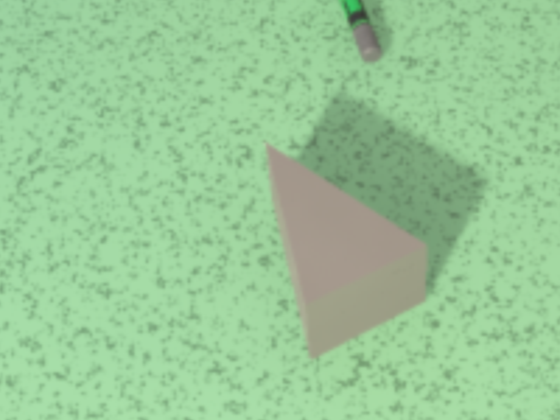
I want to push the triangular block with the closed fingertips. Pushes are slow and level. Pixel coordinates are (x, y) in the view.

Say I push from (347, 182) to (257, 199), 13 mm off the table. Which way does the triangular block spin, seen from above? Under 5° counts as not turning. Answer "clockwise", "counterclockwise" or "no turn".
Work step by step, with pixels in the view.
In the view, it goes mostly left.
The center of mass is at (332, 256).
The push's line passes above the center of mass.
Pushing left, above the center of mass, turns it counterclockwise.
Answer: counterclockwise
